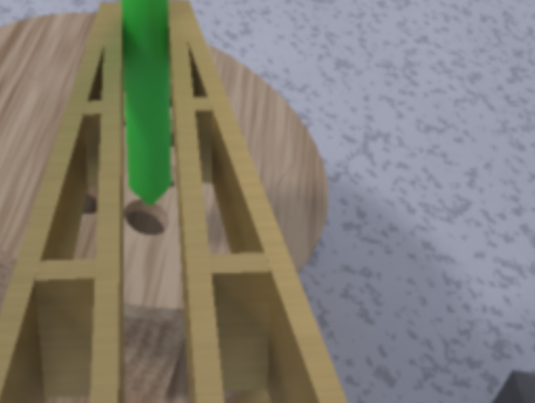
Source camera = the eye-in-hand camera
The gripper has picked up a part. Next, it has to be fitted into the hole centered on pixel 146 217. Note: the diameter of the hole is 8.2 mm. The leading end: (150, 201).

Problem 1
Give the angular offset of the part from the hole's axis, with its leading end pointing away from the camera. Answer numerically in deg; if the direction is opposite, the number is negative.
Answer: 4
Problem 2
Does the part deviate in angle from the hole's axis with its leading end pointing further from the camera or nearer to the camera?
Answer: further
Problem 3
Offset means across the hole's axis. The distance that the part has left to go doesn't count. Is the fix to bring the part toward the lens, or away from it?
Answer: Away from the lens, 4.6 mm.
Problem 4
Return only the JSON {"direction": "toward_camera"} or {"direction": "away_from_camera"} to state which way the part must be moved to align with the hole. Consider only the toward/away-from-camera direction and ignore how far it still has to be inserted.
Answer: {"direction": "away_from_camera"}
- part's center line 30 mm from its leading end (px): (146, 54)
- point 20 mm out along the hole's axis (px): (175, 127)
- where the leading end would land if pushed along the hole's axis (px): (139, 235)
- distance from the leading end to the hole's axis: 4.6 mm
